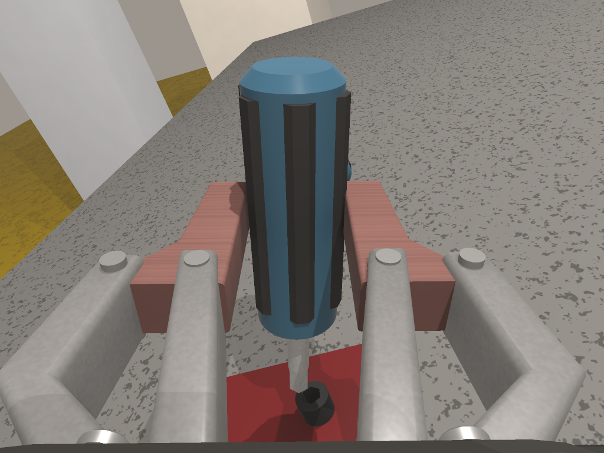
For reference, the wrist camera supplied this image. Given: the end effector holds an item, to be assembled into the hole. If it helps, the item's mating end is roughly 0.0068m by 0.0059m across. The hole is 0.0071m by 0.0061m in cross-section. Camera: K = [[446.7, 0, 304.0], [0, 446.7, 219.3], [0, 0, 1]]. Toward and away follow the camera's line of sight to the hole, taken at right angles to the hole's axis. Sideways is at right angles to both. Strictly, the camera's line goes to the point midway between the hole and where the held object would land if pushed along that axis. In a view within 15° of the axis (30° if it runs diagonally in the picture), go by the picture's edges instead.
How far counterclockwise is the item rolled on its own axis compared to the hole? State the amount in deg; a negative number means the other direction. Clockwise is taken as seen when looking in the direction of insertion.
-2.1
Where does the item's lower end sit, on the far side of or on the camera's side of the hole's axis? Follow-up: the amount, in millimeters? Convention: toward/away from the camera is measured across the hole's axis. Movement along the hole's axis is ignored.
0.5 mm to the camera's side
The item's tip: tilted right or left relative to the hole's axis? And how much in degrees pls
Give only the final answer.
15.7° left
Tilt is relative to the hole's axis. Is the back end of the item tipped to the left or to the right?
right
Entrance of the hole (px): [311, 395]
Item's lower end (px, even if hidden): [298, 385]
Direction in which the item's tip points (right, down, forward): [0.01, 0.85, 0.52]
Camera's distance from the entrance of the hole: 16.7 cm
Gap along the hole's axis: 7.8 mm
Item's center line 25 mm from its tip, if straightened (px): [274, 334]
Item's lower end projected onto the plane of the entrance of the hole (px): [305, 399]
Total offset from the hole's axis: 2.4 mm
